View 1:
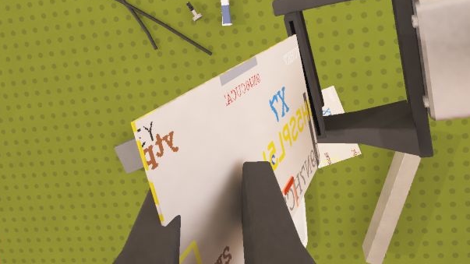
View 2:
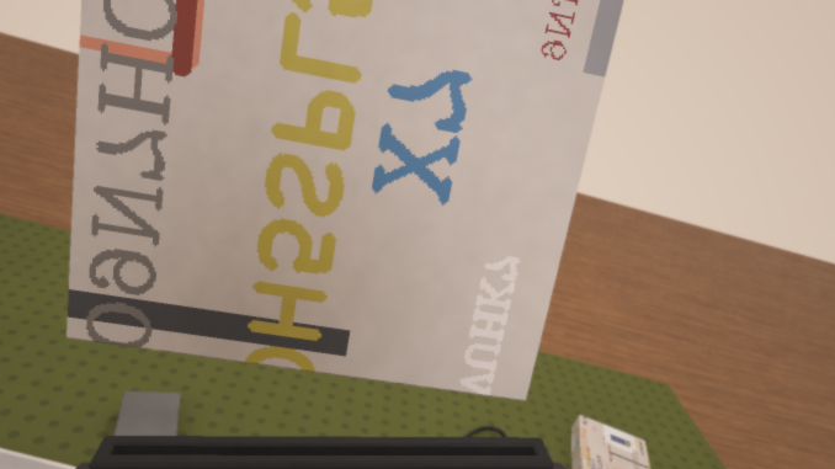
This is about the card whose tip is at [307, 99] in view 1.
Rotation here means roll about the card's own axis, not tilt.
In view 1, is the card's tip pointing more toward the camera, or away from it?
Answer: Away

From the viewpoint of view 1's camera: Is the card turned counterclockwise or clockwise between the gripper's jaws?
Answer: Counterclockwise

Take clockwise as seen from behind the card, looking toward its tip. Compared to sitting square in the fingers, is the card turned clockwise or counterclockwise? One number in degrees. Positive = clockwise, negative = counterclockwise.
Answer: -17

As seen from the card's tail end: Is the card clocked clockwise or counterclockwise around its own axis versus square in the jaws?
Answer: Counterclockwise

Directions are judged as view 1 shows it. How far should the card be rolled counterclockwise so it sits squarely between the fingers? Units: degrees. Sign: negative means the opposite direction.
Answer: -17
